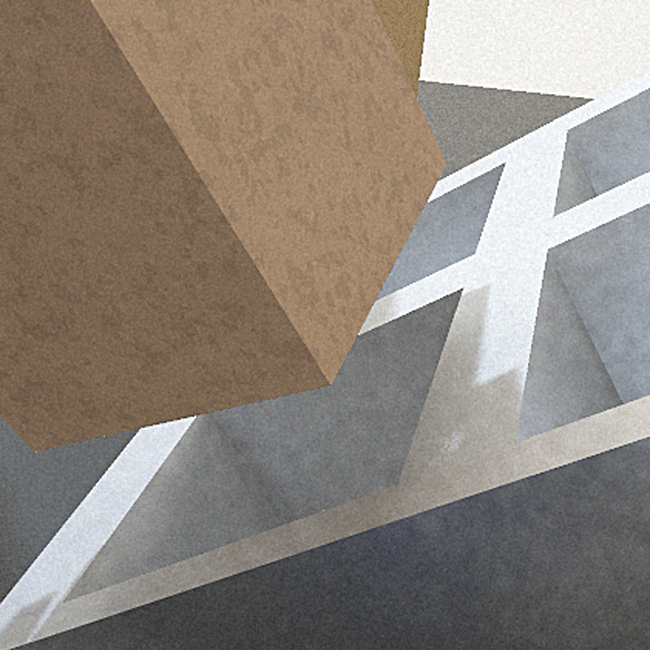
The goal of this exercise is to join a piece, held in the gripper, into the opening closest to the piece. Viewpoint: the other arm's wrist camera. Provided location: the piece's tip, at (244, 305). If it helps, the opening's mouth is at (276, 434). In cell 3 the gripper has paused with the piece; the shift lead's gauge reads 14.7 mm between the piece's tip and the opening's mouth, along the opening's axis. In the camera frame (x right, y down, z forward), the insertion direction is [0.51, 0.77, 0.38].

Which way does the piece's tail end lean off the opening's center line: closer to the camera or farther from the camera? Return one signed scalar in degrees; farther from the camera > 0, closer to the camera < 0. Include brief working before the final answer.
If it were straight, the piece would be seen about 79° from end-on
It's seen about 70° from end-on
Its tail end leans 79 - 70 = 9° closer to the camera, so its tip points farther from the camera
=> -9
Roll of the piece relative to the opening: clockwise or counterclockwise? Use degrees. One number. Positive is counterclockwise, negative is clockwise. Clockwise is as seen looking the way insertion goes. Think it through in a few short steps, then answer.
Across its tip, its midline runs from (121, 343) to (397, 259)
Matched to the opening, that would run from (109, 359) to (404, 241)
So it's rolled about 10° clockwise
=> -10
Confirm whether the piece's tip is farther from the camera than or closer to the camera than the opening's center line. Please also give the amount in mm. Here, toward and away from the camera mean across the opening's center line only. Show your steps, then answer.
Tip at (244, 305), opening at (276, 434)
Gap along the axis ≈ 14.7 mm
Pushed straight in, it lands at (307, 401)
Its miss has a component of 10.2 px farther from the camera
Scale that way ≈ 2.5 px/mm
Offset = 10.2 / 2.5 = 4.1 mm
=> 4.1 mm farther
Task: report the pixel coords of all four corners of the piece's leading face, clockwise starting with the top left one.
(190, 256), (447, 164), (331, 386), (33, 452)
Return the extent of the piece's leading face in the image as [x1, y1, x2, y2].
[33, 164, 447, 452]
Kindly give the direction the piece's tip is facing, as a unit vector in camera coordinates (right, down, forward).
[0.47, 0.71, 0.52]
